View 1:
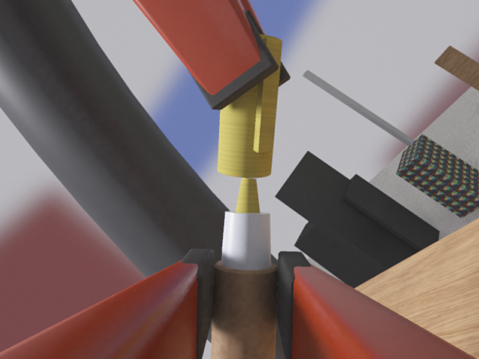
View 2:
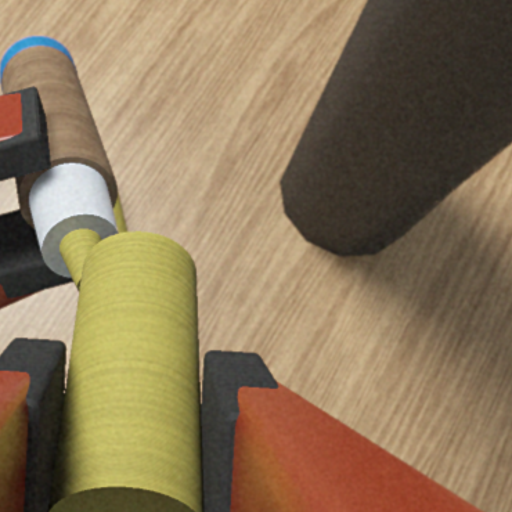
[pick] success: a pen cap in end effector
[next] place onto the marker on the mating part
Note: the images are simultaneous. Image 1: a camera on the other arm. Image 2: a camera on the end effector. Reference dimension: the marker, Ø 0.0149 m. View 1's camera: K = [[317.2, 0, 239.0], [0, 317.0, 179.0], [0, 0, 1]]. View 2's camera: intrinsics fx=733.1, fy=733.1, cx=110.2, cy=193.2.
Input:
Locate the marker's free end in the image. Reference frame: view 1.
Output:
(248, 178)
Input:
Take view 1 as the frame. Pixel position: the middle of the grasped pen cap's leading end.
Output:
(244, 172)
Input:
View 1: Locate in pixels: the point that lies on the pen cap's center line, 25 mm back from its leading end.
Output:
(249, 93)
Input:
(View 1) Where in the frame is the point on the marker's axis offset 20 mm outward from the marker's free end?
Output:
(251, 113)
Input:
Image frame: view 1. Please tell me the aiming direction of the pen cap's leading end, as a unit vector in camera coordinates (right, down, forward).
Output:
[-0.06, 0.97, 0.22]
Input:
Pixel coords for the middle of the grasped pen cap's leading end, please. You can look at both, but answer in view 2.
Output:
(139, 273)
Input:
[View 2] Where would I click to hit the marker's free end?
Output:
(90, 285)
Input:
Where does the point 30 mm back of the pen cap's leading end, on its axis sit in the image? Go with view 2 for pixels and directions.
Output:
(129, 446)
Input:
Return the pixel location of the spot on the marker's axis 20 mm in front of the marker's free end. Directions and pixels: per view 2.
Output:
(114, 379)
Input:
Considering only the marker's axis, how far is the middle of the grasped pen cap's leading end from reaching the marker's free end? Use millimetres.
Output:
2 mm
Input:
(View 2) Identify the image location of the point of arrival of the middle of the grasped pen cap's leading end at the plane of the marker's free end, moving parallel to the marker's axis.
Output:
(136, 263)
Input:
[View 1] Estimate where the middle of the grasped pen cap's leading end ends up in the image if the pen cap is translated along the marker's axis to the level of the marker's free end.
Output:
(244, 179)
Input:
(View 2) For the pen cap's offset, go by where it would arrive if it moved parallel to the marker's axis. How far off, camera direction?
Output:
2 mm too close to the camera.
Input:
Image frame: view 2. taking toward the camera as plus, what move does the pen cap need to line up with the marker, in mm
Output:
-2 mm
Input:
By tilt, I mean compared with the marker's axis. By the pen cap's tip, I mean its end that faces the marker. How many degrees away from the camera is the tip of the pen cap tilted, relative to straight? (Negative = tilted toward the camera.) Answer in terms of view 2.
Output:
-2°
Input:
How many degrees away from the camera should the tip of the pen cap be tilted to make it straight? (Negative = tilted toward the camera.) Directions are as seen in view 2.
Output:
2°
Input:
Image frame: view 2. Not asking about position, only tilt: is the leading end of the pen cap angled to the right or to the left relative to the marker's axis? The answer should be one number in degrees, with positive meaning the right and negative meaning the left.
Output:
15
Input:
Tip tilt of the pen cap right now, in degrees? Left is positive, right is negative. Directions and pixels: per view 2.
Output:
-15°
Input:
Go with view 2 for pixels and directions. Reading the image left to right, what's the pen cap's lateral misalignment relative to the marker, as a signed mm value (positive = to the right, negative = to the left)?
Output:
+8 mm
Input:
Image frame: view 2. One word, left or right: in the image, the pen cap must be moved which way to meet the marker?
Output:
left
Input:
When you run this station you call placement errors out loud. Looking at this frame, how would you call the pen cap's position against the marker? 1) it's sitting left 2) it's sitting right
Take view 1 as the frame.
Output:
1
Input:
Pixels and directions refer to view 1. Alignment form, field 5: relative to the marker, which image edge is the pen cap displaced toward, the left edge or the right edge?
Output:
Left edge
